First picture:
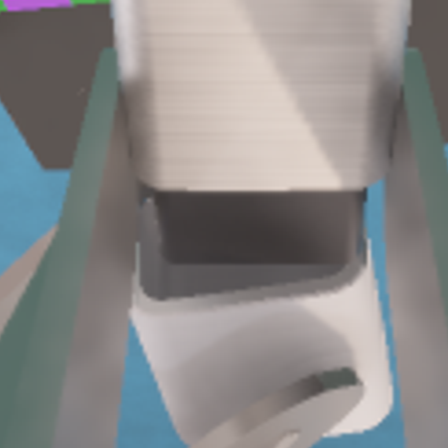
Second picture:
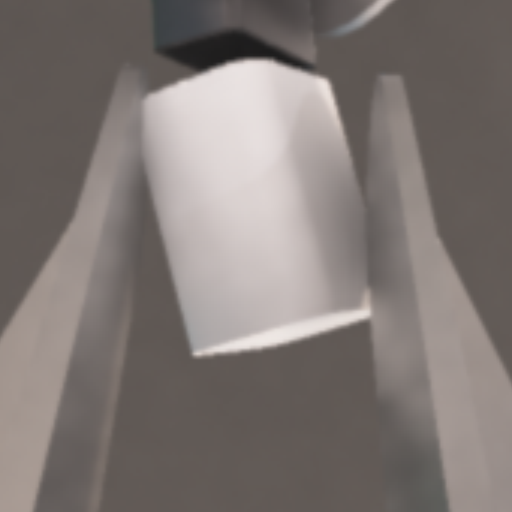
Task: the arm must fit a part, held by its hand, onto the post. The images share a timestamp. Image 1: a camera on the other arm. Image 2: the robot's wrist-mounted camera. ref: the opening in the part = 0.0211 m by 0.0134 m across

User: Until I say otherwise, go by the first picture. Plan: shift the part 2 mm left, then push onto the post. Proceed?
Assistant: No. That move goes the wrong way. Tilt the part's back end 9° left and 7° to the far side, pivoting on its leading end. Roll it 4° counterclockwise, as seen from its back end. Shift the part 2 mm right. Then guide it straight on.
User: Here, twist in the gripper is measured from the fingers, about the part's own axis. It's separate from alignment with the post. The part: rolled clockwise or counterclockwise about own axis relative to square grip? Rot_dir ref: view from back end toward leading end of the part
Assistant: counterclockwise
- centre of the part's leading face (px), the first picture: (241, 235)
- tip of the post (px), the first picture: (260, 211)
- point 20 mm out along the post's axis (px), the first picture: (260, 300)
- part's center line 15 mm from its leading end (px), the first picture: (263, 315)
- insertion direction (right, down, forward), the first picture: [0.00, -0.64, -0.77]
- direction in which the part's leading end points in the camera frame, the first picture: [-0.15, -0.73, -0.67]
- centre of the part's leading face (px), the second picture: (232, 94)
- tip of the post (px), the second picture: (237, 59)
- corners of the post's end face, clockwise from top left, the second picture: (147, 49), (236, 24), (321, 68), (237, 90)
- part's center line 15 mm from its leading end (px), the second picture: (266, 218)
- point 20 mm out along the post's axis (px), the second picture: (249, 224)
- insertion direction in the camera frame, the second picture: [-0.08, -0.90, 0.43]
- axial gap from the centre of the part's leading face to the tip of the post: 5 mm
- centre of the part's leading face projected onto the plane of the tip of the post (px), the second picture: (229, 54)
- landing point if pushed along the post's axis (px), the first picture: (240, 212)
